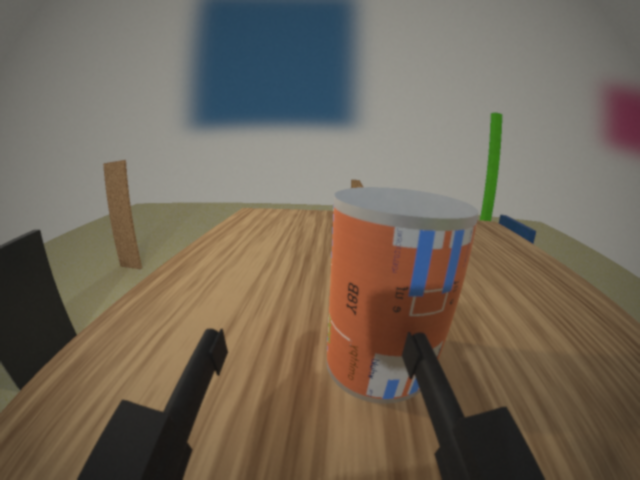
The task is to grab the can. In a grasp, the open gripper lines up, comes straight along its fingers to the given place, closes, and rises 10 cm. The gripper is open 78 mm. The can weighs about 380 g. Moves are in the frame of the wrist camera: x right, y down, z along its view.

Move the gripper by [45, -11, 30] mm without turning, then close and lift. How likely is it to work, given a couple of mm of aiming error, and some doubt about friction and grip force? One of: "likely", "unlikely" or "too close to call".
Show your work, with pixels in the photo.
Open fingertips: [327, 302] and [461, 299]
Their height above the table: 57 mm
Way in: clear.
The fingers overlap it by 26 mm from their tips.
Width at the pads: 69 mm
Once gripped, the pads press on it about 20° from head-on.
Weight: about 380 g
Center of mass: [393, 293]
The pads can hold that.
Answer: likely

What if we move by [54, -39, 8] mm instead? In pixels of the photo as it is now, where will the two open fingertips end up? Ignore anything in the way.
[350, 251] and [498, 252]

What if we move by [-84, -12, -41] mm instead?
[34, 312] and [163, 351]
